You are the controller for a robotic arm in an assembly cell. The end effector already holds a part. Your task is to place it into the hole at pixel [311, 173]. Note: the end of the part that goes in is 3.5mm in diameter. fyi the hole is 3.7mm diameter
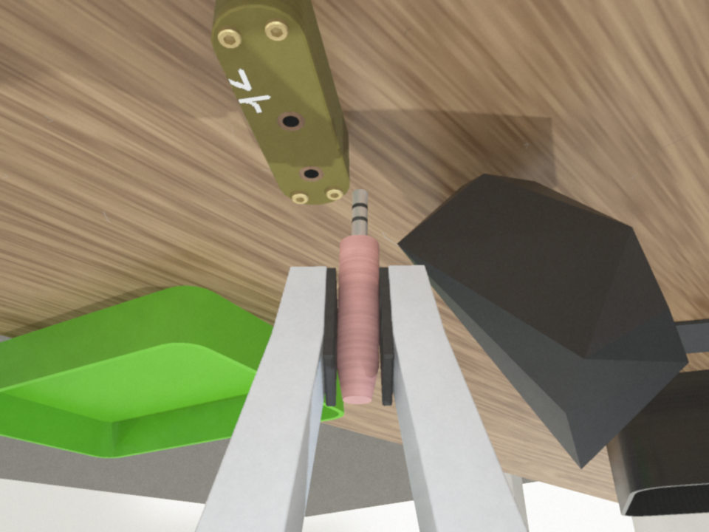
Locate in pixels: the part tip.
(360, 191)
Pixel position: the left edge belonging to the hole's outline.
(303, 173)
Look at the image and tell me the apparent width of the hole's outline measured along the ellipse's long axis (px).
15 px
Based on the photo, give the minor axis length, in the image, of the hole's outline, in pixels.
9 px
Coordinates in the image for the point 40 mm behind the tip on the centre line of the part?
(357, 359)
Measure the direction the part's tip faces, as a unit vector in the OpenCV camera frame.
[0.02, -0.88, 0.48]
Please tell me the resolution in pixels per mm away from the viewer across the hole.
2.5
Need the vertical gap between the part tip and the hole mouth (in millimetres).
10.5 mm
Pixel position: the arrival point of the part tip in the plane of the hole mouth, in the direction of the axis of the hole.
(358, 155)
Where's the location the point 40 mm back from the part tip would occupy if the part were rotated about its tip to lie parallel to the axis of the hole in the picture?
(365, 358)
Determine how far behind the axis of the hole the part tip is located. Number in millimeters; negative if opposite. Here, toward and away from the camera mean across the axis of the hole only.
-7.0
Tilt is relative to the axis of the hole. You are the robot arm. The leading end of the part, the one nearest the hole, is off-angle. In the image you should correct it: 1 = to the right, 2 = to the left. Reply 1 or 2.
2
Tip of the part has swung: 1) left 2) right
2
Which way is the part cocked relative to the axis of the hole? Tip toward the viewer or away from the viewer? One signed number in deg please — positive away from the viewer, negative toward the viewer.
-1
